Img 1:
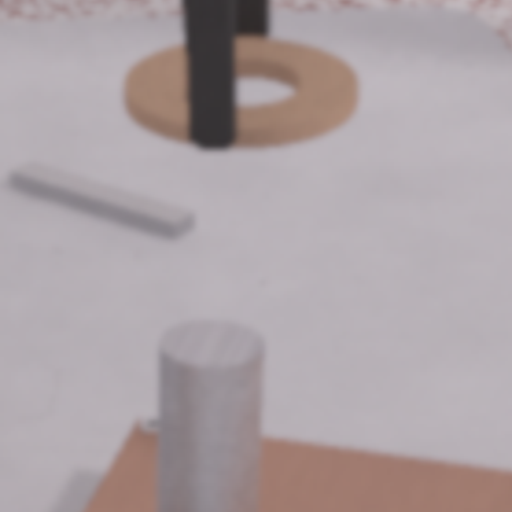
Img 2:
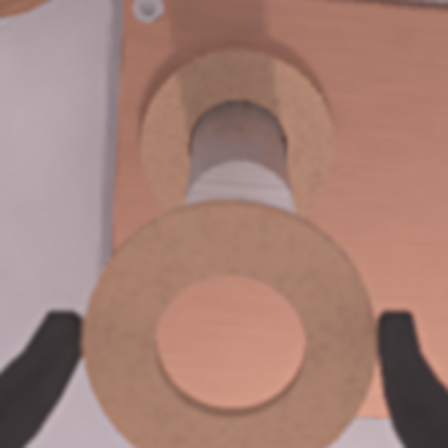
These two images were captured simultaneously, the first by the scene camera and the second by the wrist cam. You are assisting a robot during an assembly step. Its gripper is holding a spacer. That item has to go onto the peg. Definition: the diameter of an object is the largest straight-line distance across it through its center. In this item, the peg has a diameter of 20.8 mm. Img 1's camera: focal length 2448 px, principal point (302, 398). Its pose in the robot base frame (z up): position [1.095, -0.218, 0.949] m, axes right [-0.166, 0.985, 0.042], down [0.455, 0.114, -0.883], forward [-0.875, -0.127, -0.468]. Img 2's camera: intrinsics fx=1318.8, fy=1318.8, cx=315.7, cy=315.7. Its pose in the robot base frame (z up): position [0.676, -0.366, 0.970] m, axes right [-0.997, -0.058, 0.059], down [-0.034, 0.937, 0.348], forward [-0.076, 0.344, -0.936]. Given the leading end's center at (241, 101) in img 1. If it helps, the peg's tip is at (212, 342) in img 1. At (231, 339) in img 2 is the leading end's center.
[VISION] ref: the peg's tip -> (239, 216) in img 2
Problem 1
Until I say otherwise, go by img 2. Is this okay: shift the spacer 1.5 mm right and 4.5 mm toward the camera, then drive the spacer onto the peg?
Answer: Not yet. Tilt the spacer's back end 3° right, pivoting on its leading end. Then make that move, and guide it straight on.
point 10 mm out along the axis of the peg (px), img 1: (213, 296)
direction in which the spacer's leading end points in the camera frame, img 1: [0.00, 0.86, 0.50]
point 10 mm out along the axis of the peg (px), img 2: (239, 231)
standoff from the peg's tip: 51.4 mm
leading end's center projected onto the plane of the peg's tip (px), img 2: (231, 239)
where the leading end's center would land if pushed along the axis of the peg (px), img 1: (233, 348)
